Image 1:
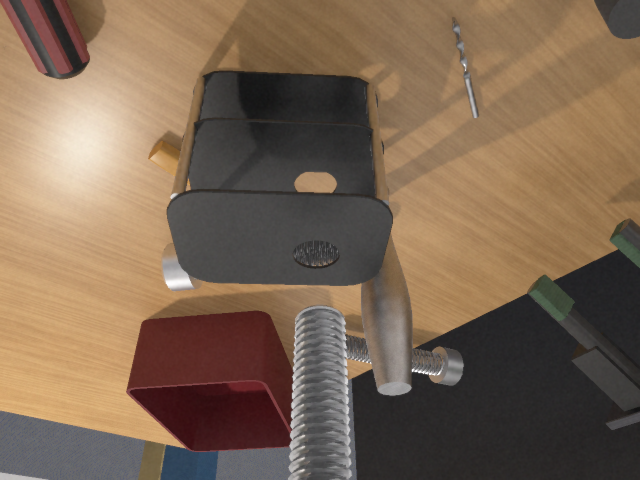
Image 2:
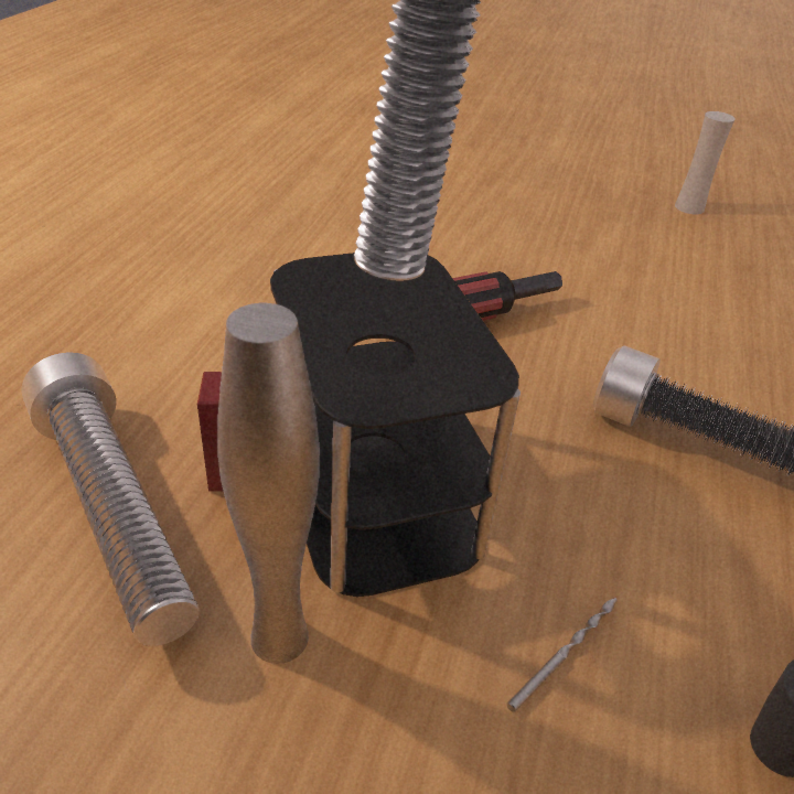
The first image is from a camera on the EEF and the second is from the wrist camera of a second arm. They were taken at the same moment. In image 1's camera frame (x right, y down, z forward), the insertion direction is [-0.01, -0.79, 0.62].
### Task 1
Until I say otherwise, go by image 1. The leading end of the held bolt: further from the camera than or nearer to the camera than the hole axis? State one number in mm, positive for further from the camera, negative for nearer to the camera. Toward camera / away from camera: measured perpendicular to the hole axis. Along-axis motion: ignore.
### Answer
-0.1
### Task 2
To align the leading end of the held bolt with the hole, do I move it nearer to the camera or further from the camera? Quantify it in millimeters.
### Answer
further, 0.1 mm
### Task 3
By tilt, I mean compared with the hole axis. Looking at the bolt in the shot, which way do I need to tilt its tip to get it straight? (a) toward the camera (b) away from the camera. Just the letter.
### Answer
a
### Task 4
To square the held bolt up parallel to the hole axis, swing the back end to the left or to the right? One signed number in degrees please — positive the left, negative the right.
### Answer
-1
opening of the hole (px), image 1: (316, 255)
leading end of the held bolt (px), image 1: (320, 318)
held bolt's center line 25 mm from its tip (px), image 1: (320, 375)
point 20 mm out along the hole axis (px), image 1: (316, 294)
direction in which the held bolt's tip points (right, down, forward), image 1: [0.00, -0.71, 0.71]
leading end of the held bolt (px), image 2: (389, 264)
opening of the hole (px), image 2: (381, 354)
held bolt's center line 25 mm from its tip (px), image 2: (405, 176)
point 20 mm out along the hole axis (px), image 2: (384, 297)
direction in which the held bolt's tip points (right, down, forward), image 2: [-0.17, 0.79, 0.59]
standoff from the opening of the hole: 31.2 mm
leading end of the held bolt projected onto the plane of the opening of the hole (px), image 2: (382, 356)
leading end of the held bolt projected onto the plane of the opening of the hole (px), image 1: (319, 254)
